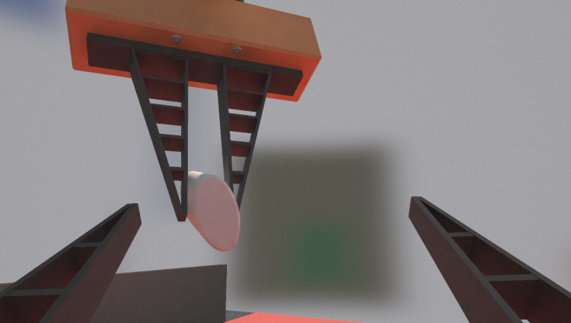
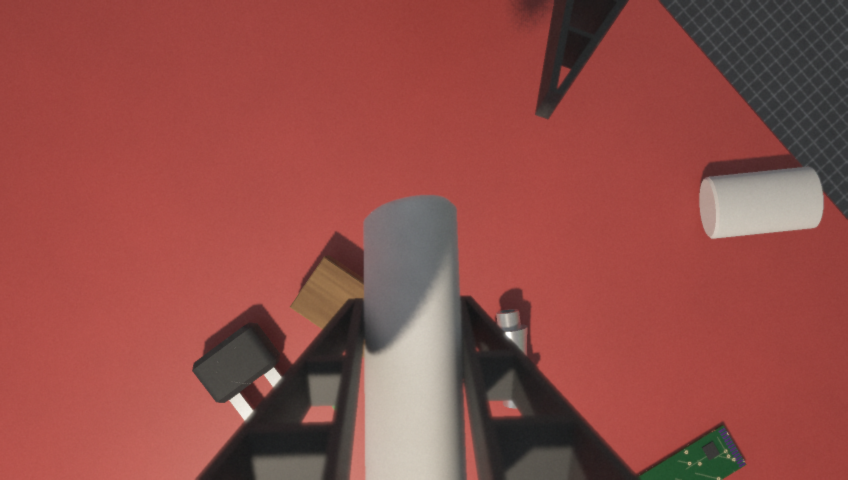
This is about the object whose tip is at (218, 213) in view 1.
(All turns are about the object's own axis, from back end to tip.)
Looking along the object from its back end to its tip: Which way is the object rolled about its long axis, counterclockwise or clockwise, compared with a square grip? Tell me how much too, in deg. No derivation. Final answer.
18° clockwise
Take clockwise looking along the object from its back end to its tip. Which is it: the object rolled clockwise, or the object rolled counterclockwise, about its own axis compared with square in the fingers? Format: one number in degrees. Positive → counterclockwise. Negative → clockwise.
-18
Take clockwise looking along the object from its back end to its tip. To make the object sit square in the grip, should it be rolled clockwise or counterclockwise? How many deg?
18° counterclockwise
